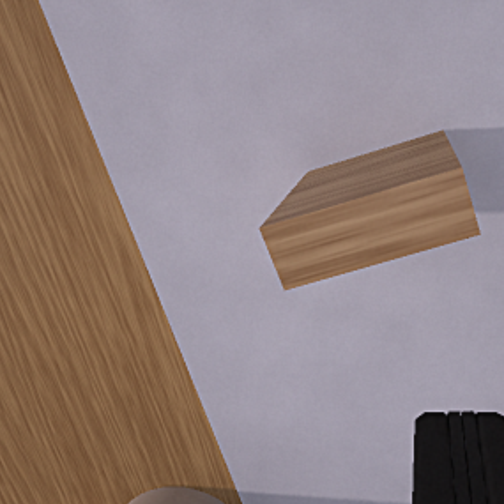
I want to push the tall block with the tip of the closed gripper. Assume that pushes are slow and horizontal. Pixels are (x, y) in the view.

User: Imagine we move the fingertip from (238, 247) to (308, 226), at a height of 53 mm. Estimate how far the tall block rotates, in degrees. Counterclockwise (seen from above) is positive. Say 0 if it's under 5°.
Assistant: 0
